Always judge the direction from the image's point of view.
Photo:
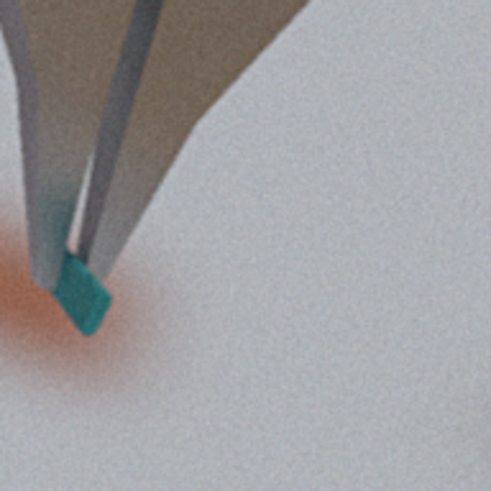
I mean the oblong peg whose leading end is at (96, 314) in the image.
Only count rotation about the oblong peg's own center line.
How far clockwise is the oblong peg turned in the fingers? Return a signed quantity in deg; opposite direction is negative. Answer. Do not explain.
15
